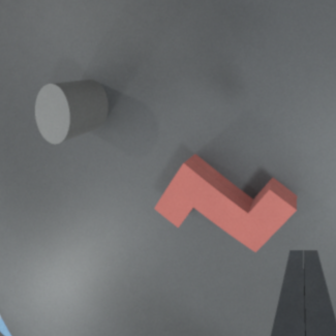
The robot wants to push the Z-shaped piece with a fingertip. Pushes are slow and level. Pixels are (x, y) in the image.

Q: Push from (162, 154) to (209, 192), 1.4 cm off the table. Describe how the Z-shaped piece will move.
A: It slides along with almost no turn.
